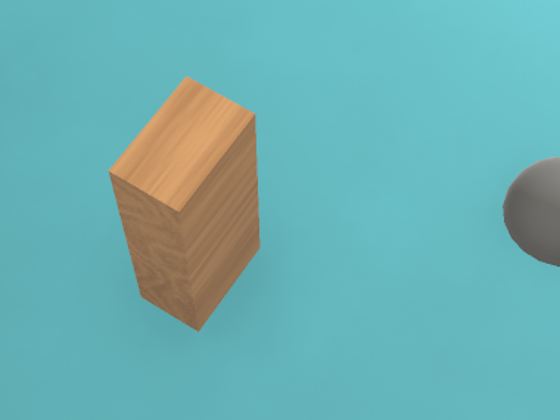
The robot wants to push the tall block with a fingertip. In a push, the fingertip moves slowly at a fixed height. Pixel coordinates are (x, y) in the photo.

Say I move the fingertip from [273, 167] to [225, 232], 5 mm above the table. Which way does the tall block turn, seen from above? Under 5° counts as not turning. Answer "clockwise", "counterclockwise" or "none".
none
